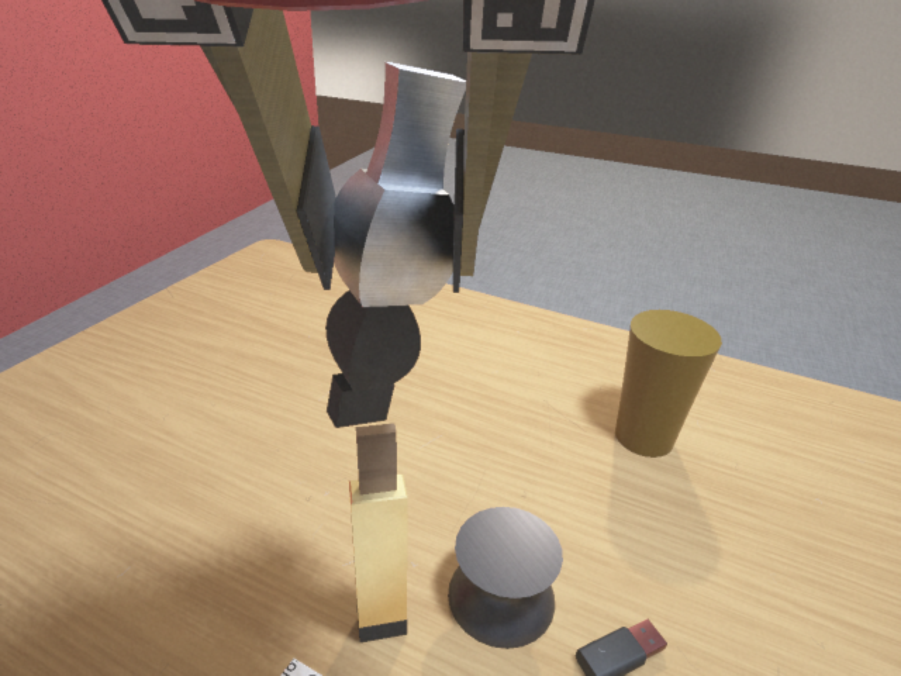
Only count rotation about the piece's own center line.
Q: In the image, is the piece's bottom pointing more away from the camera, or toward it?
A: Away
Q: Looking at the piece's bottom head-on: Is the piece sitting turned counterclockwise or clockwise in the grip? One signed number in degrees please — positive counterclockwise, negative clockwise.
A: -30
